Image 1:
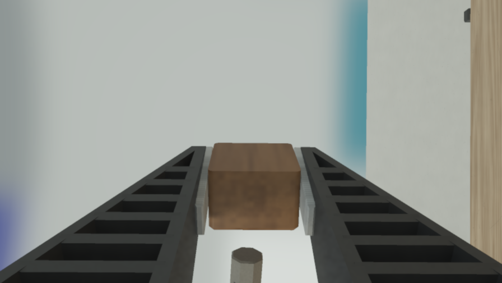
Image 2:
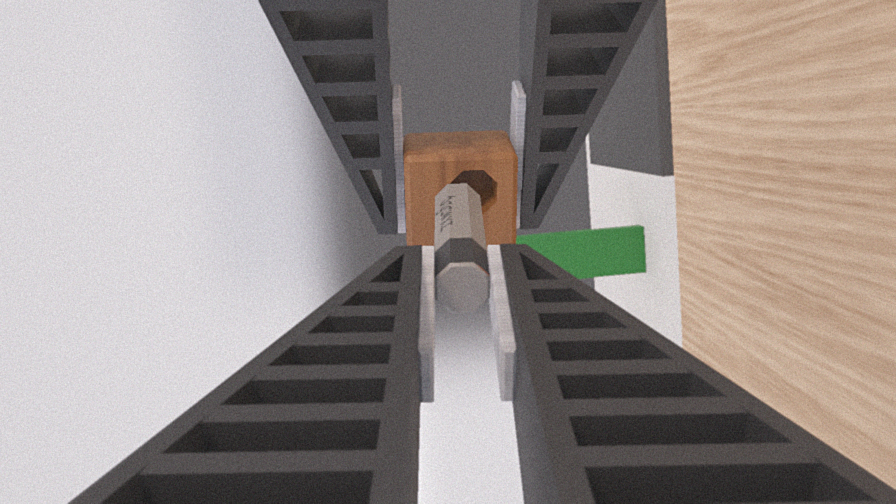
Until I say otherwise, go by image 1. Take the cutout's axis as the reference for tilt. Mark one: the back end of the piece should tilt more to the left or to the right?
right
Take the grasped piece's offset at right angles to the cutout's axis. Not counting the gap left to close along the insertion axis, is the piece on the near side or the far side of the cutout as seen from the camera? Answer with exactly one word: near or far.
near
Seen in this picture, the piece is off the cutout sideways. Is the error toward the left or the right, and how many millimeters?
Toward the left, 4 mm
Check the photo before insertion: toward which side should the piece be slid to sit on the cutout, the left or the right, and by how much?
The right, 4 mm
